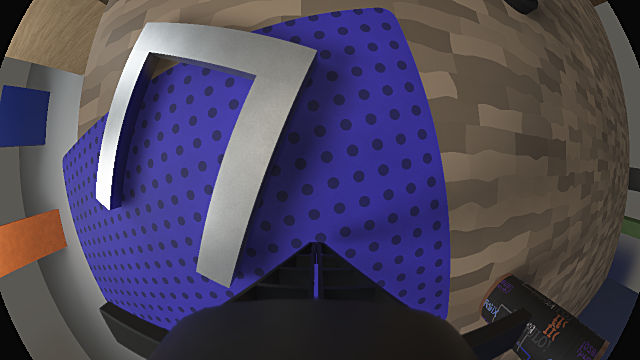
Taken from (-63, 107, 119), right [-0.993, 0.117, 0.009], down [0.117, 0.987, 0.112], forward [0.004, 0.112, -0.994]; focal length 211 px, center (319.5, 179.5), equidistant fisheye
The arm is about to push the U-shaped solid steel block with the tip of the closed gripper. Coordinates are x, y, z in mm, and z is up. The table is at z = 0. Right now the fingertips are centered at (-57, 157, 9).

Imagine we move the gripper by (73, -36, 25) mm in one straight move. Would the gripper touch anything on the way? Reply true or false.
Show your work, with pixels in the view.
Path of the gripper's tip: (316, 247) to (165, 207)
Height above the table: 9 mm to 34 mm
Nothing is in the way.
Answer: false

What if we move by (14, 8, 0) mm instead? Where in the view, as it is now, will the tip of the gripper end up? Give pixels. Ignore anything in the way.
(294, 260)
